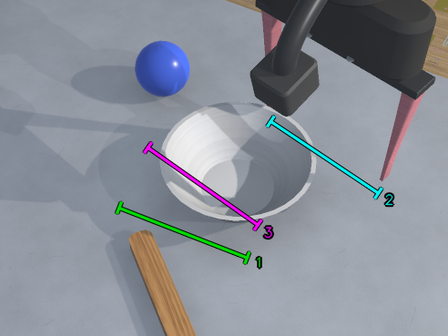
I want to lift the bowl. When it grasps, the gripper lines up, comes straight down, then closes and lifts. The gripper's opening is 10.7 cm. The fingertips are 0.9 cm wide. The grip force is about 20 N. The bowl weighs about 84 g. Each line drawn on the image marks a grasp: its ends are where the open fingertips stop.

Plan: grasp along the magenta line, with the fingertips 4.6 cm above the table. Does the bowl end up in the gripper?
No
